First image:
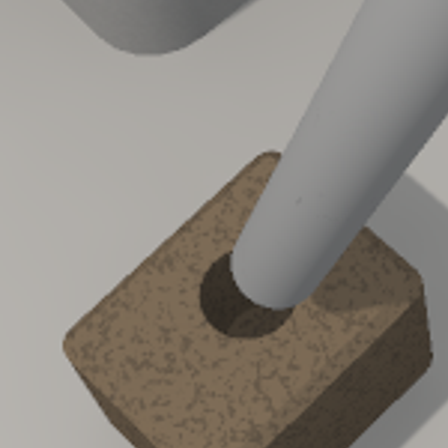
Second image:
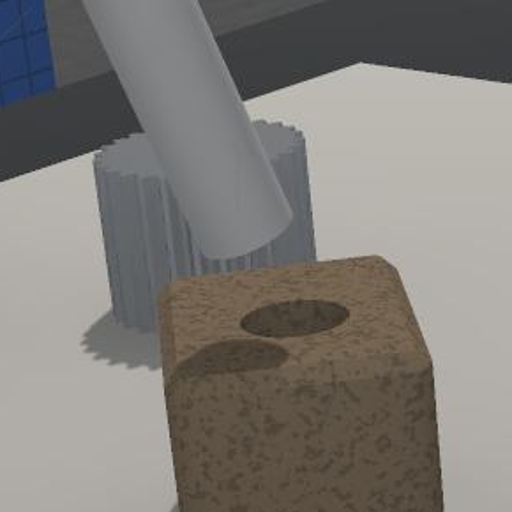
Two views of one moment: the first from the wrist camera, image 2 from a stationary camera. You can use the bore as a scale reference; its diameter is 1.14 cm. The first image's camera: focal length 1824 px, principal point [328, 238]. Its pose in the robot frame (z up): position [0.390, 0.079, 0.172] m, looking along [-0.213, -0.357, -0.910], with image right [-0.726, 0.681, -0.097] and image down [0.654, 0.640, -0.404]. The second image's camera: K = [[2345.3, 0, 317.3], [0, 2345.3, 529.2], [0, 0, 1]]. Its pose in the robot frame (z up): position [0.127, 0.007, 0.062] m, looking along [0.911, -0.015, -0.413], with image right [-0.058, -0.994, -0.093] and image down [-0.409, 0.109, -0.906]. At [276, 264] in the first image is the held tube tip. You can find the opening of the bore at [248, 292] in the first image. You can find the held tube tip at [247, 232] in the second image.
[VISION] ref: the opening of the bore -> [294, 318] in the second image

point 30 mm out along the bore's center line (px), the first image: [207, 178]
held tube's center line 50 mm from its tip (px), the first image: [372, 113]
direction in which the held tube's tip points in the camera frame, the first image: [-0.18, 0.26, 0.95]
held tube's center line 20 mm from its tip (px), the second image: [165, 56]
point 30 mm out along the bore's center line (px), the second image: [264, 30]
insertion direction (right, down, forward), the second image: [0.09, 0.91, 0.41]
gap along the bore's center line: 10.5 mm
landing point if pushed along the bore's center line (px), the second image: [257, 330]
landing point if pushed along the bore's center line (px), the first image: [288, 300]

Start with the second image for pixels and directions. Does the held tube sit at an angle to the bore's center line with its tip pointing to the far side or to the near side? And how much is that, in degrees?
far side, 6 degrees

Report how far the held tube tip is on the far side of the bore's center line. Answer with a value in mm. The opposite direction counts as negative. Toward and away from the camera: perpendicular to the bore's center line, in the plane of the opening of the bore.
-2.6

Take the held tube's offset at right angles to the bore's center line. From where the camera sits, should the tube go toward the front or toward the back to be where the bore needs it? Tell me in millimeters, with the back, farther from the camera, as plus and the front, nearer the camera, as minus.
+2.6 mm

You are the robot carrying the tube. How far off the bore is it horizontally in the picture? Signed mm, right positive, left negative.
-3.9 mm

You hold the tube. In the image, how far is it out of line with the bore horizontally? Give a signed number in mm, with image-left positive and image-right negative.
+3.9 mm

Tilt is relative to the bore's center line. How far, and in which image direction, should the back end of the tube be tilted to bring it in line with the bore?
17° to the right

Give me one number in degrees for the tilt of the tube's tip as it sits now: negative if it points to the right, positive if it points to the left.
-17°

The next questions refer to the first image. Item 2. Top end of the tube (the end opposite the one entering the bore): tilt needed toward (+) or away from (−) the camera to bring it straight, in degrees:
-13°

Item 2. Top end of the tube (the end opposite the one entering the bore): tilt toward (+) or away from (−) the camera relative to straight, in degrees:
13°

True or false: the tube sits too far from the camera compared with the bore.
False

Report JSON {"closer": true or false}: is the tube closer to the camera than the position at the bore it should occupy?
{"closer": true}
